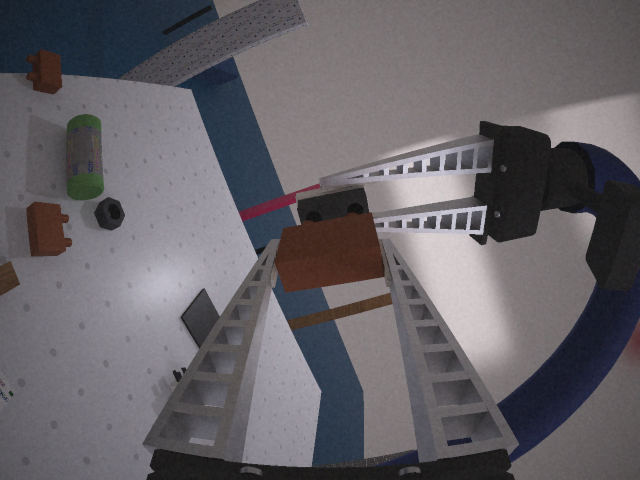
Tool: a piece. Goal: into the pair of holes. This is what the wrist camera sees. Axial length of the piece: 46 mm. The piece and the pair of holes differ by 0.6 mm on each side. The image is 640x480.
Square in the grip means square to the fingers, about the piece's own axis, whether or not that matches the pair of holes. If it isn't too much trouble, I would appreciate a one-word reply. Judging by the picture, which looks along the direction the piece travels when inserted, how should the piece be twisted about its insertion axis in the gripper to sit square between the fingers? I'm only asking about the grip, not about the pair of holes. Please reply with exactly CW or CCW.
CW
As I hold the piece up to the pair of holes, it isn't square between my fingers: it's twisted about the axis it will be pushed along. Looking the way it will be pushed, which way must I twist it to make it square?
Clockwise
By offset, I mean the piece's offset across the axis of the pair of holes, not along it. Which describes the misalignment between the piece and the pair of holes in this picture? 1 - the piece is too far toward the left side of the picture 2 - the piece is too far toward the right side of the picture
1
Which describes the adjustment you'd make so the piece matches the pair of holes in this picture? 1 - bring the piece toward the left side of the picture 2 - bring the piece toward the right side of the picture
2
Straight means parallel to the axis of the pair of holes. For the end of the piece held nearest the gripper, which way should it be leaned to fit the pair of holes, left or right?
right
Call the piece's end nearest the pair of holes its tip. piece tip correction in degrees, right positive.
-2
